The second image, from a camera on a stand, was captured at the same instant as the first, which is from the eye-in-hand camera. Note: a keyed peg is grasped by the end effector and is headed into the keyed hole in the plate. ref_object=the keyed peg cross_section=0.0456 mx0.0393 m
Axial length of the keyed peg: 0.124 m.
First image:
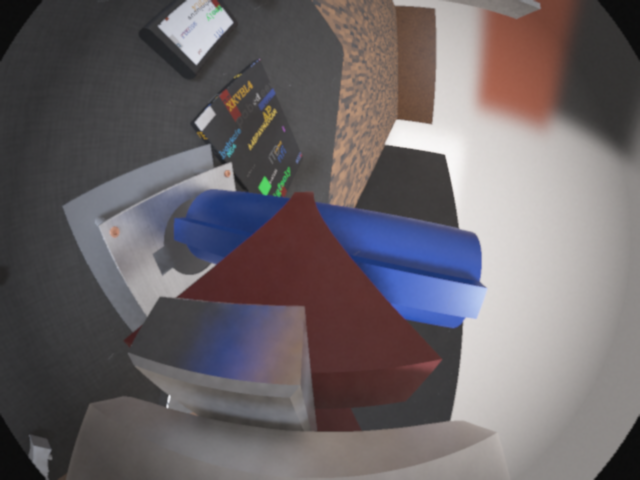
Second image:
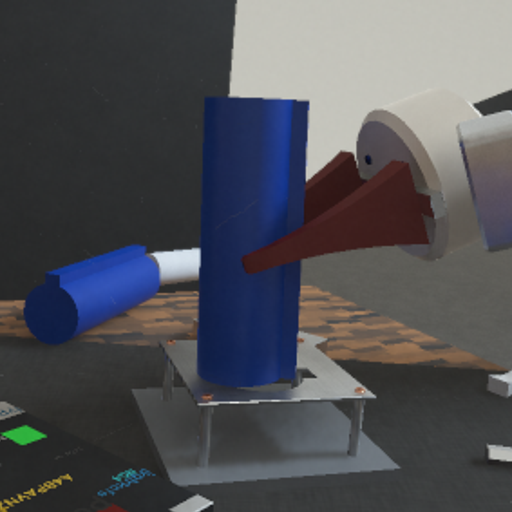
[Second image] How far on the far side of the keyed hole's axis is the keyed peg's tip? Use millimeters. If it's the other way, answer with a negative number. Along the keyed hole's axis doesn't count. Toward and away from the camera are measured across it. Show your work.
The second image: tip at [239, 371], keyed hole at [258, 374]
The first image: tip at [211, 224], keyed hole at [196, 237]
Let g be the gap along the axis, d the offset away from the second image's camera, and s the offset to the right in the second image
s ≈ -8.8 mm
In the second image it looks 0.5 mm out along the axis: 0.94 g + 0.34 d = 0.5
In the first image it looks -9.2 mm across the axis (down is positive): 0.92 d + 0.4 s = -9.2
Solving: g = 2.8 mm, d = -6.2 mm
Answer: -6.2
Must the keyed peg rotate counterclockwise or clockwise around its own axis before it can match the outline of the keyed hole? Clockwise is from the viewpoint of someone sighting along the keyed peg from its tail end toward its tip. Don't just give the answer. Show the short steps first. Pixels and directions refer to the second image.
Across its tip, its midline runs from [190, 368] to [288, 374]
Matched to the keyed hole, that would run from [190, 375] to [285, 368]
So it's rolled about 23° clockwise
Answer: Counterclockwise
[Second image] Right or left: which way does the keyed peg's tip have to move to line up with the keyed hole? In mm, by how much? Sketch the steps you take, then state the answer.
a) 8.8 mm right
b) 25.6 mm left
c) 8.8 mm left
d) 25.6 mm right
Tip at [239, 371], keyed hole at [258, 374]
Gap along the axis ≈ 2.8 mm
Pushed straight in, it lands at [238, 377]
Its miss has a component of 19.0 px left
Scale that way ≈ 2.16 px/mm
Offset = 19.0 / 2.16 = 8.8 mm
Answer: a
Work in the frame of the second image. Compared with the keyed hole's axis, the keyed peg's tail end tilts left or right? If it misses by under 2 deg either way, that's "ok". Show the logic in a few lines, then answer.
Tip at [239, 371]
50 mm back along its center line: [243, 264]
If it were straight, that would be at [248, 265]
The difference has a component of 5.2 px left
At about 2.22 px/mm, that's 5.2 / 2.22 = 2.3 mm
Its tail end leans asin(2.3 / 50) = 3° that way, so its tip points right
Answer: Left
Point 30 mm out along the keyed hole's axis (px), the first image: [236, 250]
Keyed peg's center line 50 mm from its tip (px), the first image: [291, 243]
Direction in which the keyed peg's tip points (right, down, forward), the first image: [-0.94, -0.19, 0.29]
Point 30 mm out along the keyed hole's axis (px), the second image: [263, 312]
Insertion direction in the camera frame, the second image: [-0.08, 0.99, 0.14]
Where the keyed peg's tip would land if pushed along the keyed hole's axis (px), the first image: [208, 223]
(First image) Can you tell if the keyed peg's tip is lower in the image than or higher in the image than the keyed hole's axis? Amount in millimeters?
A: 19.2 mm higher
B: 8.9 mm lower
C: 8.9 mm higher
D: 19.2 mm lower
C
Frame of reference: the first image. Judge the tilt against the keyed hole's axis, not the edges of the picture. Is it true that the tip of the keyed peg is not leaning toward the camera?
No
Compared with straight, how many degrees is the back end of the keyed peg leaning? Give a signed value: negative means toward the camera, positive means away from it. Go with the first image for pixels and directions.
+3°
